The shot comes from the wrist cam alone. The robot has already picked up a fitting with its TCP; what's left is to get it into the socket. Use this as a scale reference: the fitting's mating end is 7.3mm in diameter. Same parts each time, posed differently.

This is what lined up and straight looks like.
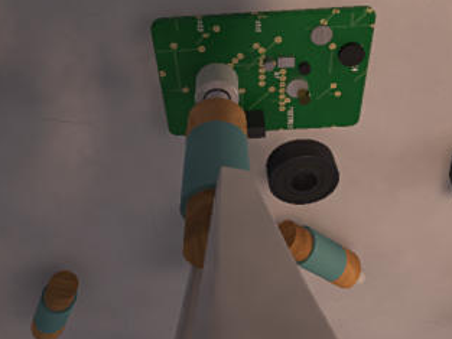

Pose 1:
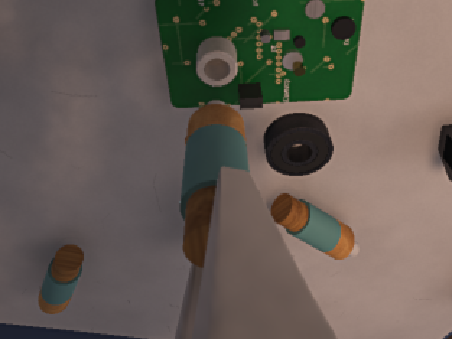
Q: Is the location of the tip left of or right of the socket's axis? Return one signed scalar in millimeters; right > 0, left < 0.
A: -0.2

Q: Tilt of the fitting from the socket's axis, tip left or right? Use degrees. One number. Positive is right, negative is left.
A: 0

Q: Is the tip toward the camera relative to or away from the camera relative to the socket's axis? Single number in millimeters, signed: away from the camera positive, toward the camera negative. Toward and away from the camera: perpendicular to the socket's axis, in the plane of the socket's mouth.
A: 6.9
